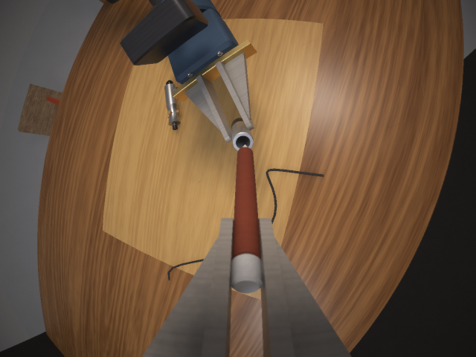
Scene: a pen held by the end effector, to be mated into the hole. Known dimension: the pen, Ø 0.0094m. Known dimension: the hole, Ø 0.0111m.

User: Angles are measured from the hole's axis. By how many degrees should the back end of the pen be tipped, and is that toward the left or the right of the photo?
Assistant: 3.9°, toward the right.
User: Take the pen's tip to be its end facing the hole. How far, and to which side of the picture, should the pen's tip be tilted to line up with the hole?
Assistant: 3.9° to the left
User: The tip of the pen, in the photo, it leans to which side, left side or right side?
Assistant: right
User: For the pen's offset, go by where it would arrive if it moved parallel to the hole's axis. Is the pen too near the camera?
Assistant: Yes
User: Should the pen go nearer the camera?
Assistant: No
